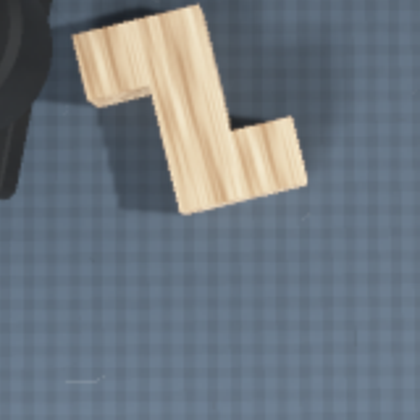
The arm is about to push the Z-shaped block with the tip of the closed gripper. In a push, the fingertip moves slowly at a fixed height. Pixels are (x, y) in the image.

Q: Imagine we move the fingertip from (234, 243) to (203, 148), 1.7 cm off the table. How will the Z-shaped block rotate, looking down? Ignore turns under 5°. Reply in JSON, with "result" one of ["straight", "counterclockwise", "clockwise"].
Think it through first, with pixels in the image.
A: In the image, it goes mostly up.
The center of mass is at (192, 111).
The push's line passes through the center of mass.
Pushing up, through the center of mass, slides it with almost no turn.
Answer: {"result": "straight"}
